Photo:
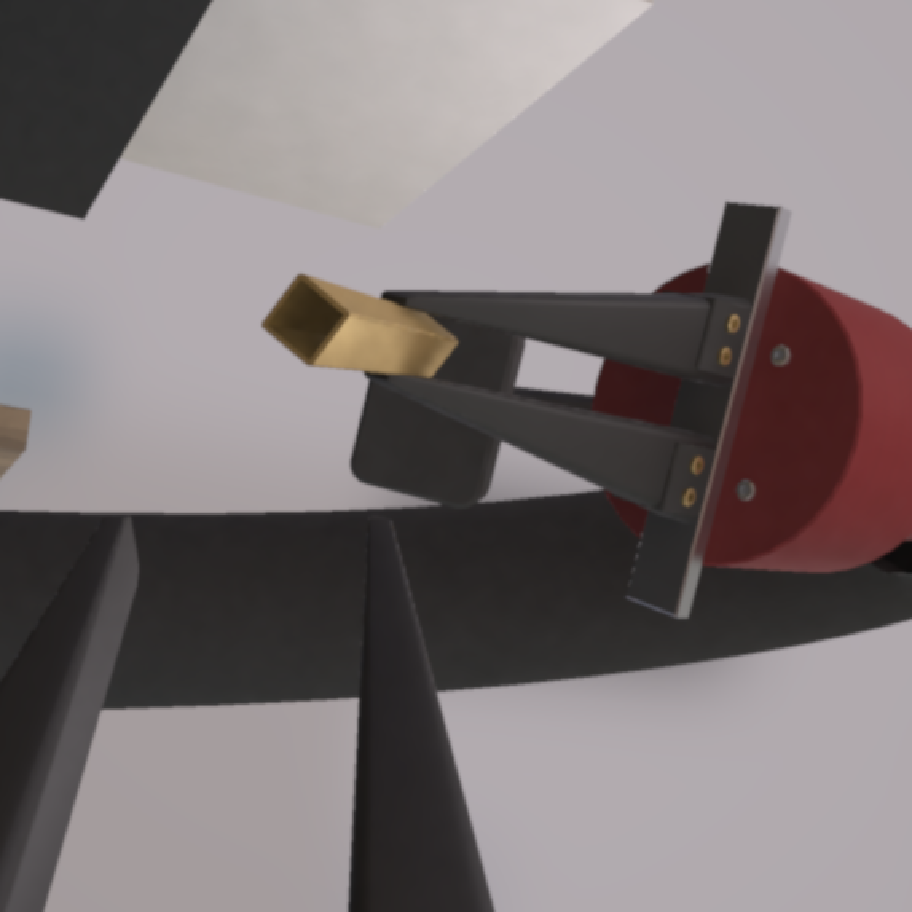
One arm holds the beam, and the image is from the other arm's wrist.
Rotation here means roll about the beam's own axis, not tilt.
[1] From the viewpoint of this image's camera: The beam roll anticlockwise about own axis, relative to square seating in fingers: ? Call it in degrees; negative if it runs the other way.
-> -25

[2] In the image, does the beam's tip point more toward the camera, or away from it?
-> Toward

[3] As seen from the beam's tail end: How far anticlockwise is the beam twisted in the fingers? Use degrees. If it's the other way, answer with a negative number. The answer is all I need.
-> 25

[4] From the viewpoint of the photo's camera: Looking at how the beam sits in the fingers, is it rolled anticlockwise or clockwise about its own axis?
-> Clockwise

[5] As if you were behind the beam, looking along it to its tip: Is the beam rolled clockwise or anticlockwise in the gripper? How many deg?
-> Anticlockwise, 25°
